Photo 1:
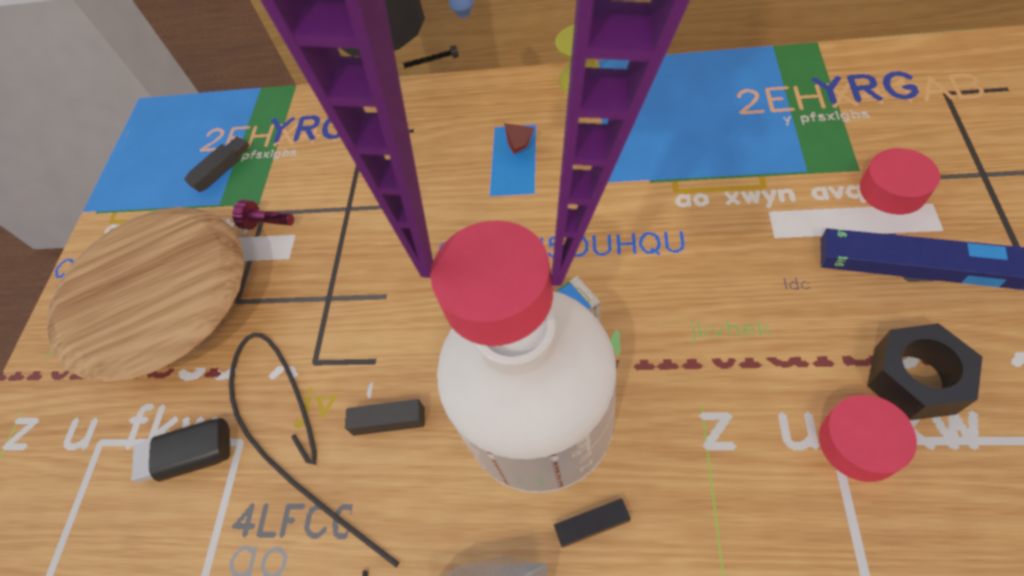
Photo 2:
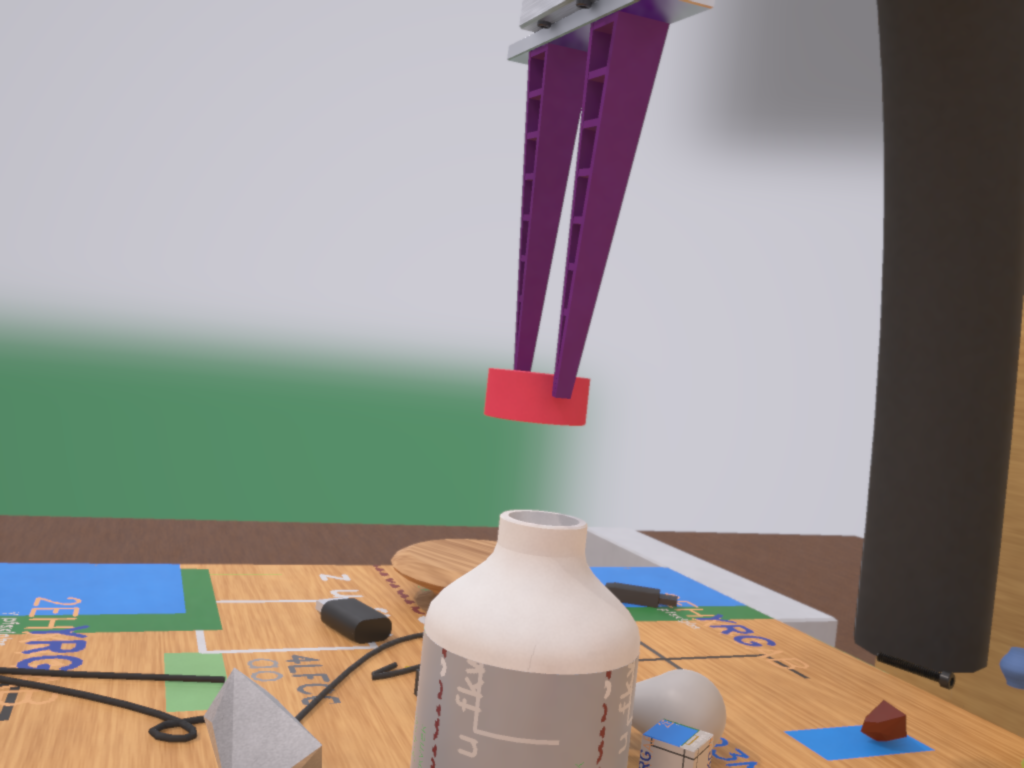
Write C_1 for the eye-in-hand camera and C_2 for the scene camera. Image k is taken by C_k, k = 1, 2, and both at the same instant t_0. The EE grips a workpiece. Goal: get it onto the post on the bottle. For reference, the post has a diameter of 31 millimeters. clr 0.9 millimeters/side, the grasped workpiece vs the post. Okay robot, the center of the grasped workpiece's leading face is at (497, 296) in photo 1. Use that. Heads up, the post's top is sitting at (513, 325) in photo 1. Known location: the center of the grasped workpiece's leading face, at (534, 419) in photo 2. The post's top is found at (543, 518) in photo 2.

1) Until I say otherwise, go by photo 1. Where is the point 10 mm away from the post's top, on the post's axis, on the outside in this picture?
(510, 312)

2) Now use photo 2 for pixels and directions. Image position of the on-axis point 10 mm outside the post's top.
(546, 490)

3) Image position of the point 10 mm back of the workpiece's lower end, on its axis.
(537, 391)

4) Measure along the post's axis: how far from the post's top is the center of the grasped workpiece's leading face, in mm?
35 mm

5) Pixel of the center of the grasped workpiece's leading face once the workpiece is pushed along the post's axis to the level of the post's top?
(524, 517)

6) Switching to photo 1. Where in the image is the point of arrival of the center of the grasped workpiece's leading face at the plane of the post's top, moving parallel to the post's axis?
(511, 343)

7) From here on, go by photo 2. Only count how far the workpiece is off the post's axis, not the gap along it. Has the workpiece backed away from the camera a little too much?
No

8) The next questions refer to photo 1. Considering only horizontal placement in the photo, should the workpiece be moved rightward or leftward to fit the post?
It should be moved rightward.
